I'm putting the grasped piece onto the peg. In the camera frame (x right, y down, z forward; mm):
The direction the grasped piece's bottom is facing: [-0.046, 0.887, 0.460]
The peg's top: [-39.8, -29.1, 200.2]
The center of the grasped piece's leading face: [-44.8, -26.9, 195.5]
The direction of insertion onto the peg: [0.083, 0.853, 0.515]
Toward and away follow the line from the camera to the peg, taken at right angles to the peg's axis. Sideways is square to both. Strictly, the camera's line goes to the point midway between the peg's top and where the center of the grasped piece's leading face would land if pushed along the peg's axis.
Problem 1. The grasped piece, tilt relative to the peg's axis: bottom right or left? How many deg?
Left, 8.1 degrees
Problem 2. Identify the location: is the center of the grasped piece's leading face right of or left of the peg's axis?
Left
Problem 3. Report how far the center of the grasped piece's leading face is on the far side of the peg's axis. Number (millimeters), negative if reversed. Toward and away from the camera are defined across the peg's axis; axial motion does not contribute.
-3.7
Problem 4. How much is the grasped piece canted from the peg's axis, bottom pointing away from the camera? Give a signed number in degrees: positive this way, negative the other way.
-1.7
